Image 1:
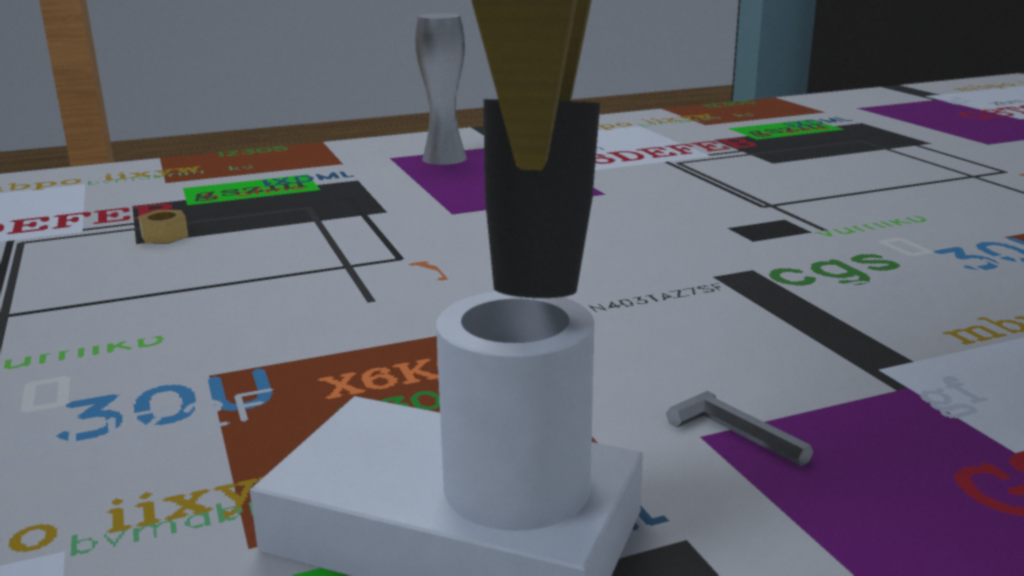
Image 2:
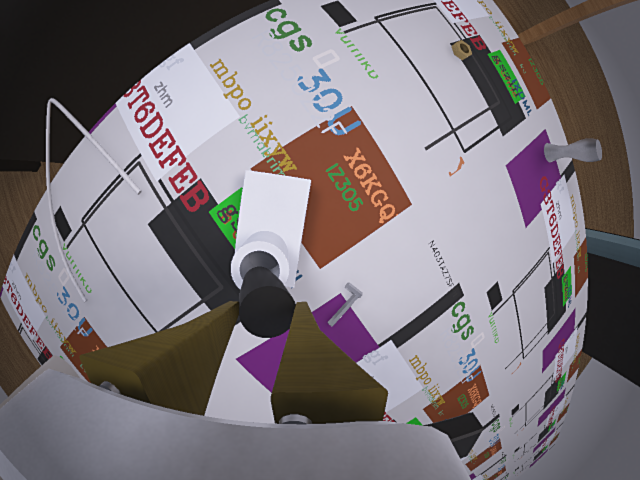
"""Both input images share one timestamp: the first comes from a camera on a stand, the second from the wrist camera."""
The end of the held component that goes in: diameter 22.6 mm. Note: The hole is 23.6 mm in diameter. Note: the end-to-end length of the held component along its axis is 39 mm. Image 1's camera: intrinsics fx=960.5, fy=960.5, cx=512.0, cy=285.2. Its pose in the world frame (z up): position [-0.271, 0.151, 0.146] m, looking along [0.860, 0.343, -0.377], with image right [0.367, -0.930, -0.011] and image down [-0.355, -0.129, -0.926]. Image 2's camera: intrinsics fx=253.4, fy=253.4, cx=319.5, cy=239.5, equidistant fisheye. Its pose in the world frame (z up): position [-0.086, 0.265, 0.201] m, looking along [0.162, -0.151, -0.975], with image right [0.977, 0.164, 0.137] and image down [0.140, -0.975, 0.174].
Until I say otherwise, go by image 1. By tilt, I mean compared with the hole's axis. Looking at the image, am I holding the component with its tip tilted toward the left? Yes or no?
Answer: Yes
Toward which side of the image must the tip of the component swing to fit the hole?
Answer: Right
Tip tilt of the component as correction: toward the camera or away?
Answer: As correction, the tip should be tilted 10° away from the camera.
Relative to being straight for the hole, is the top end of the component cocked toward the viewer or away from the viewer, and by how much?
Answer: Away from the viewer, 10°
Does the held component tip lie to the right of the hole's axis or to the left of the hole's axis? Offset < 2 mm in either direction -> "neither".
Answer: right
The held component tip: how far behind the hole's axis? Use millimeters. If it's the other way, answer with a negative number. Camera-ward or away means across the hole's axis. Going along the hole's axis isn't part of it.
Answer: -0.7
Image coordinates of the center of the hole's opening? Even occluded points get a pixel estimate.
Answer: (515, 319)
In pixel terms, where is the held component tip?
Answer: (535, 289)
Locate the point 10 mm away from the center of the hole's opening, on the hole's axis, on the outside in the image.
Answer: (514, 276)
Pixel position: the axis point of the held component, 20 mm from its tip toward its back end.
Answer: (538, 195)
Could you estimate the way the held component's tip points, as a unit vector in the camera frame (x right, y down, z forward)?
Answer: [-0.03, 0.98, 0.21]
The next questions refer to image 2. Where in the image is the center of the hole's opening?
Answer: (259, 270)
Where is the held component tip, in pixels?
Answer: (259, 282)
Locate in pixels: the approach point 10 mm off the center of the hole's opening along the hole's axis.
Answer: (257, 276)
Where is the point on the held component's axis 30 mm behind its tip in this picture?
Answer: (265, 304)
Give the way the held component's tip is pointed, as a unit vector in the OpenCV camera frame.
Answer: [-0.31, -0.17, 0.93]
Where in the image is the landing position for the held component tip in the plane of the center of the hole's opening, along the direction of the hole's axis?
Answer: (260, 277)
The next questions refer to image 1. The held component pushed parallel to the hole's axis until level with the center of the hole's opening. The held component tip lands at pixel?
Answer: (535, 320)
